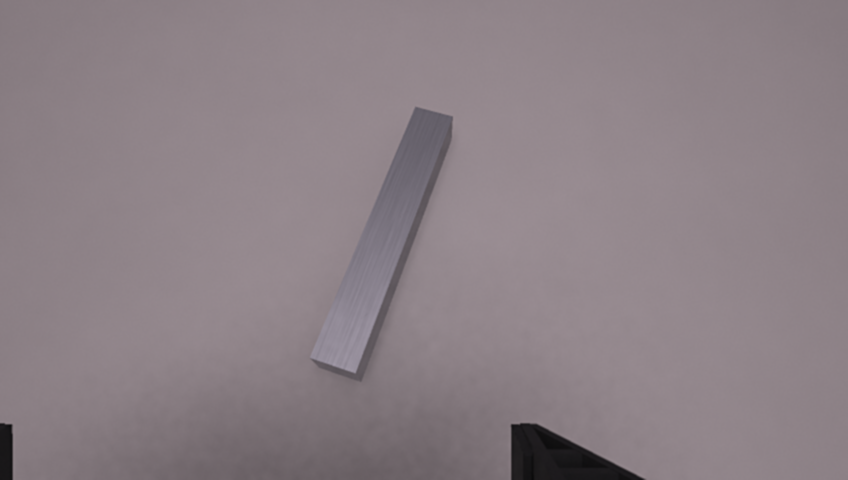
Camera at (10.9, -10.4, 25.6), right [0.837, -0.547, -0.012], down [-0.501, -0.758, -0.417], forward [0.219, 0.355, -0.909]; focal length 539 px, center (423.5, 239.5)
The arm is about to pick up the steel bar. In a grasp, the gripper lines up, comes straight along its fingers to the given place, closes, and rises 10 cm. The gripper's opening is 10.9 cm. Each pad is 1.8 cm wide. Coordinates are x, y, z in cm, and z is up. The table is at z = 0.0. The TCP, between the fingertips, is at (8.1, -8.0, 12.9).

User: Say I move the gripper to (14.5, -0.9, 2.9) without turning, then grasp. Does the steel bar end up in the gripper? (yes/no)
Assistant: no

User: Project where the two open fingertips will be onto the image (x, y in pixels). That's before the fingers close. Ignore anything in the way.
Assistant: (262, 249) and (499, 248)

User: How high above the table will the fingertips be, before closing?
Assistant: 2.9 cm

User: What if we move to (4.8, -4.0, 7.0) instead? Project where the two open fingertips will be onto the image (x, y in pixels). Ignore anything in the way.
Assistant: (5, 420) and (333, 420)

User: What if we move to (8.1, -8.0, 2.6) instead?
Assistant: (197, 474) and (474, 474)
